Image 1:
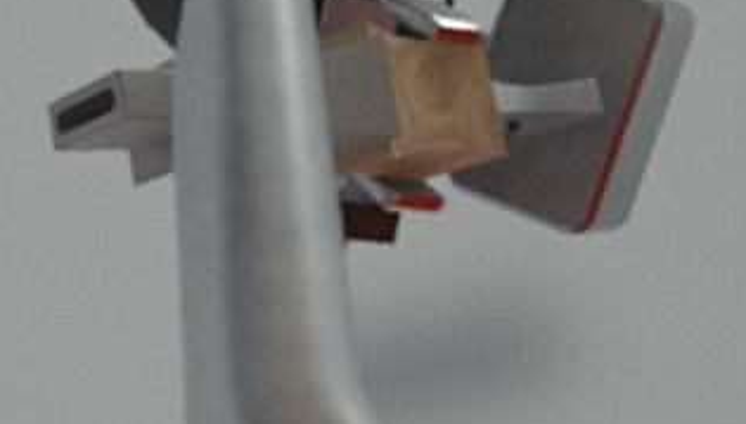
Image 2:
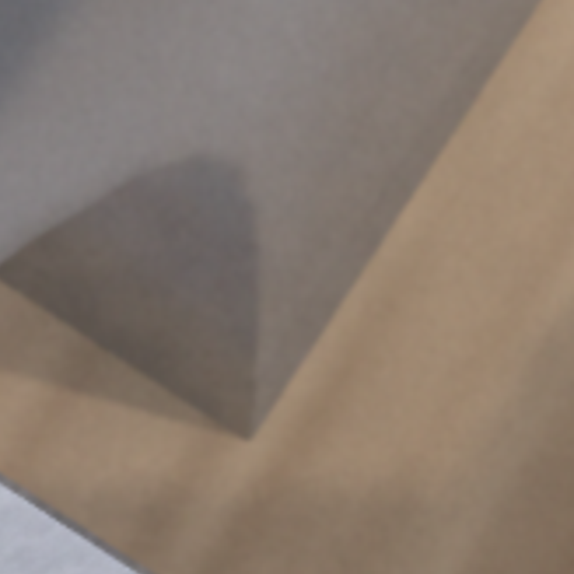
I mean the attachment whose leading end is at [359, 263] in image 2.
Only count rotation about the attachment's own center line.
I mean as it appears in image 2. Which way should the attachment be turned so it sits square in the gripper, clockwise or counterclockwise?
counterclockwise
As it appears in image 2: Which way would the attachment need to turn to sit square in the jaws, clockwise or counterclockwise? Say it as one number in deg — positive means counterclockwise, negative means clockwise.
32
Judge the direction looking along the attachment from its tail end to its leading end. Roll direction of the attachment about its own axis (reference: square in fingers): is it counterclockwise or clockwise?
clockwise
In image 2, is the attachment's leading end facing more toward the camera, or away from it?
away
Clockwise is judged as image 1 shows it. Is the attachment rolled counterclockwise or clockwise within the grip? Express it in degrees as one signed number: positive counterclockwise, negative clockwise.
32
